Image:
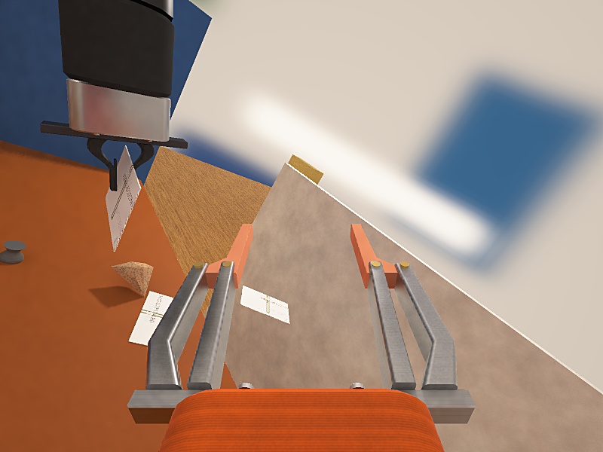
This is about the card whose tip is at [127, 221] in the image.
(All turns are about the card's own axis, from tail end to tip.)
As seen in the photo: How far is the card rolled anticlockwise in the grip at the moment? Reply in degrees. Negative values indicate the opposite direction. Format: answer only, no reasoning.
-16.8

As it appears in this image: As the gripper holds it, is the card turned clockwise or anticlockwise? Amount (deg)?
Clockwise, 16.8°
